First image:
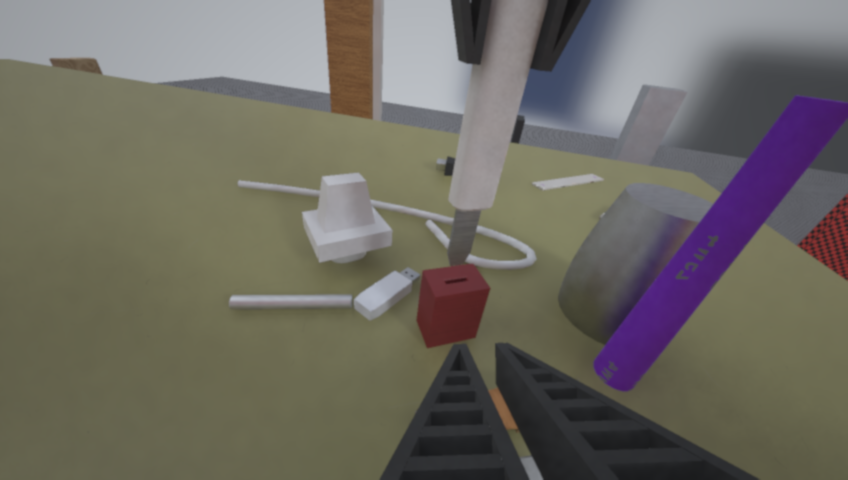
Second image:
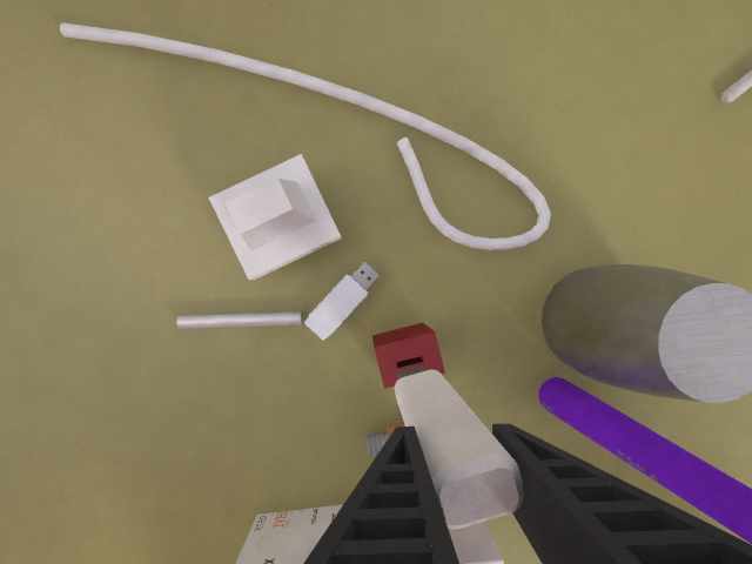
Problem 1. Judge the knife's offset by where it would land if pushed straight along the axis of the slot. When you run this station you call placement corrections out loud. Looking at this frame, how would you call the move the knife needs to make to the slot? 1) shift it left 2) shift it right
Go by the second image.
2

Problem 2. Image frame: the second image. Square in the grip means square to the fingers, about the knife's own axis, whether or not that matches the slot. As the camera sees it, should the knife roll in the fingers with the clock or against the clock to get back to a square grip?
with the clock
